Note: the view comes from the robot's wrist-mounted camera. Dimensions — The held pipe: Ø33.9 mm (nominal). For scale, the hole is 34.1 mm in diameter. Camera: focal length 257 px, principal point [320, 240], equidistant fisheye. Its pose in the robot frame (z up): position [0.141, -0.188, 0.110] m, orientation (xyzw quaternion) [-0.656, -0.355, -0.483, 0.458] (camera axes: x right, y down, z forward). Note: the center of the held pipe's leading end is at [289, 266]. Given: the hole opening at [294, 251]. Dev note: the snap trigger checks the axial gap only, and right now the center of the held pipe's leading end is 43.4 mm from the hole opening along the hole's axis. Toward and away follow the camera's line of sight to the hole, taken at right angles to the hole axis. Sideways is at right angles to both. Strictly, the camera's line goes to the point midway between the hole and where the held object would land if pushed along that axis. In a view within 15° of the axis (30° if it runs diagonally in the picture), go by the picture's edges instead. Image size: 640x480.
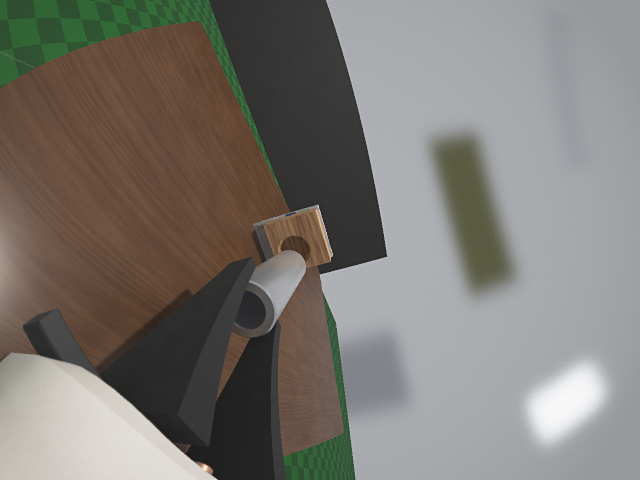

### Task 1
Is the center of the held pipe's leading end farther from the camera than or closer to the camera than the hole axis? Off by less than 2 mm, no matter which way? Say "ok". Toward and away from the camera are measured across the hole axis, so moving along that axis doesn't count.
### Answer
ok
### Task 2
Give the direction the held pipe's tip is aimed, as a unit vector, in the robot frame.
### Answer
[0.25, 0.97, -0.03]
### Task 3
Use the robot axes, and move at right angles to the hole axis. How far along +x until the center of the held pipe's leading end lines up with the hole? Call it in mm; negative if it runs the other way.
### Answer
-1.4
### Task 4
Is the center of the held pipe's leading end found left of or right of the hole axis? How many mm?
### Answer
1.0 mm right
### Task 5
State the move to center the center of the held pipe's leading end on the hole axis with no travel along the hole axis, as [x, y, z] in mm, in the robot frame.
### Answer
[-1.4, 0.1, -0.2]
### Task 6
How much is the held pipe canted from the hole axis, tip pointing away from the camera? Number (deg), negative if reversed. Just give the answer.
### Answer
11
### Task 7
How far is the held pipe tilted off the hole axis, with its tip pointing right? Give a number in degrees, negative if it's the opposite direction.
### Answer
6
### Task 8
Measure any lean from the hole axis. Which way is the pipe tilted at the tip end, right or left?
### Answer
Right
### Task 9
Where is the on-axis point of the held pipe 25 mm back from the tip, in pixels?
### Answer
[284, 271]
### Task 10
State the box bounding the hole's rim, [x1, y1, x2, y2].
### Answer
[279, 237, 308, 264]
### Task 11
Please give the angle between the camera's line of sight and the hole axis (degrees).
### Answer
21
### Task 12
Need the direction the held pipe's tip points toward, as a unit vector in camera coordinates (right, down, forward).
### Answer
[0.07, -0.08, 0.99]
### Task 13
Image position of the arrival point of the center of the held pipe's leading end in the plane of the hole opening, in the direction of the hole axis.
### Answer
[294, 252]
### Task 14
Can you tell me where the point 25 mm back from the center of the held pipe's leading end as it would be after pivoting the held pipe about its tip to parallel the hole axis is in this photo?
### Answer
[285, 277]
